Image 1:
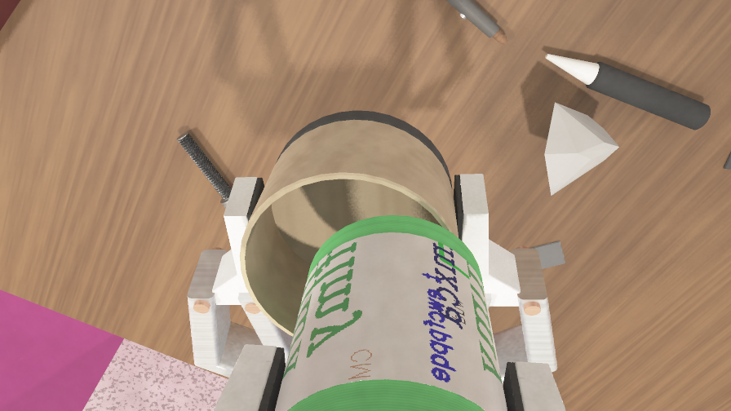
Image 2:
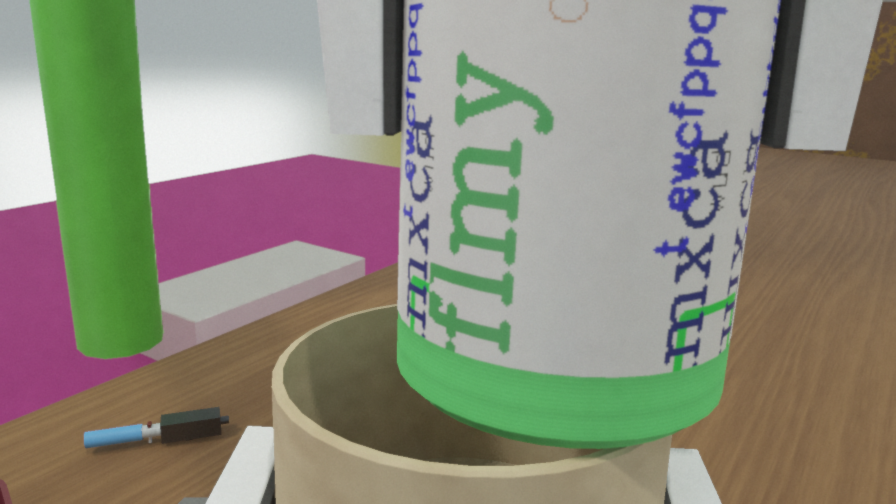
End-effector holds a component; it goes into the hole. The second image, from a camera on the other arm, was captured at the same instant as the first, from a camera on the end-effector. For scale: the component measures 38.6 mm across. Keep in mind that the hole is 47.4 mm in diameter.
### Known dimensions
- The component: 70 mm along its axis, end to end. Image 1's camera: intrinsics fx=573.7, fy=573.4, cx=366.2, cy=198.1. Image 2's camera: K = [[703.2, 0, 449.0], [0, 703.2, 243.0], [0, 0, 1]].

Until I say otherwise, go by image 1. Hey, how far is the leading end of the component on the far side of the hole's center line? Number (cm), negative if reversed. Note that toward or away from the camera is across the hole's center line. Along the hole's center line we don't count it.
0.17

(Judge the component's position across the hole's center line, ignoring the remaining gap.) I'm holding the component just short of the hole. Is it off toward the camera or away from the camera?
It's off away from the camera.

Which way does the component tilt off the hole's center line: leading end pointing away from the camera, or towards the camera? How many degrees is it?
0°

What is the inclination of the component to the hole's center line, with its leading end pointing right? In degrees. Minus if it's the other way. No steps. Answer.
0

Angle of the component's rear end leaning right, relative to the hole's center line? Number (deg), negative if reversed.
0
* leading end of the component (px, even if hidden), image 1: (394, 284)
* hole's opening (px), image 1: (349, 272)
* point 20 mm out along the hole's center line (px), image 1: (339, 334)
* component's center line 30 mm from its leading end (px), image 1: (391, 387)
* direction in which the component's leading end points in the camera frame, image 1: [0.06, -0.49, 0.87]
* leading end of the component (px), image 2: (553, 374)
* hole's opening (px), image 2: (472, 363)
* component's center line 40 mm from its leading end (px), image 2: (581, 36)
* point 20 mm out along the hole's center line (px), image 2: (478, 209)
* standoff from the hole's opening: 0.03 cm
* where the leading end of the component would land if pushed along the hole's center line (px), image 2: (553, 376)
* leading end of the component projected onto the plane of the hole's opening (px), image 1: (394, 283)
